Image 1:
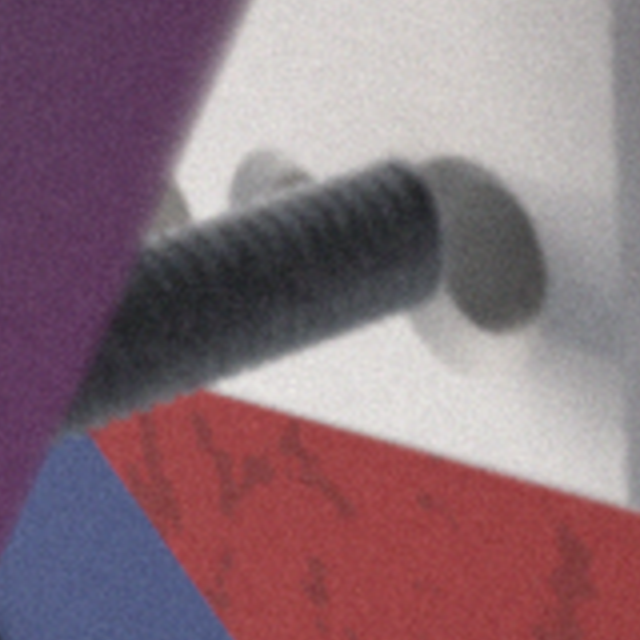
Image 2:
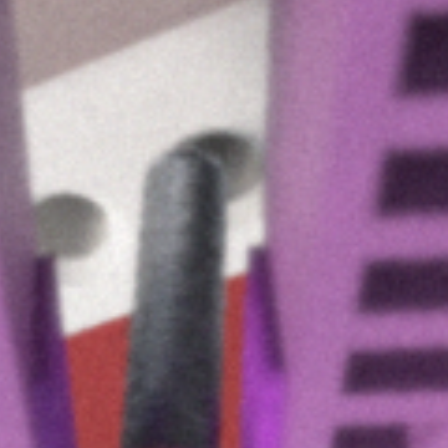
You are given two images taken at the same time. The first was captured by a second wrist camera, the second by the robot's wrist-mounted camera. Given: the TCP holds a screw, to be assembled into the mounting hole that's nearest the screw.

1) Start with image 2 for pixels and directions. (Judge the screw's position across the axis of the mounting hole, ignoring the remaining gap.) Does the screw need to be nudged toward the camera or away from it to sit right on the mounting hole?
Away from it
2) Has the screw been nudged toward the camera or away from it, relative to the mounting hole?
Toward it
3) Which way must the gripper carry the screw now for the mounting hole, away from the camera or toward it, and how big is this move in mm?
Away from the camera, 1.6 mm.
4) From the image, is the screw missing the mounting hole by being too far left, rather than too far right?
Yes
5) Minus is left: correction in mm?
3.1 mm
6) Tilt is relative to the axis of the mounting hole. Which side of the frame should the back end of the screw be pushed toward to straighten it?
Right
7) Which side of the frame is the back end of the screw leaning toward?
Left
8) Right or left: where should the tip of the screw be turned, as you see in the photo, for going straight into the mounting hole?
left
